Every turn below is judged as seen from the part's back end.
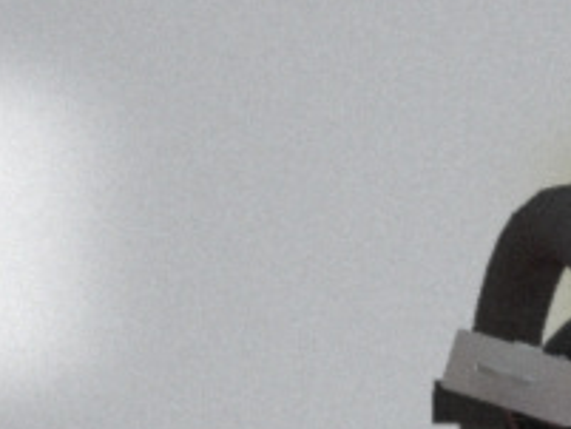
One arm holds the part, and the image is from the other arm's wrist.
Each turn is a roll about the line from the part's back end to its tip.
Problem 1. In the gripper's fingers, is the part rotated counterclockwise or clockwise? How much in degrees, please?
Counterclockwise, 17 deg

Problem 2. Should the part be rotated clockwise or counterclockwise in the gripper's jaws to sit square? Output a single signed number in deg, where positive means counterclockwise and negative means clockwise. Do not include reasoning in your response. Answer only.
-17
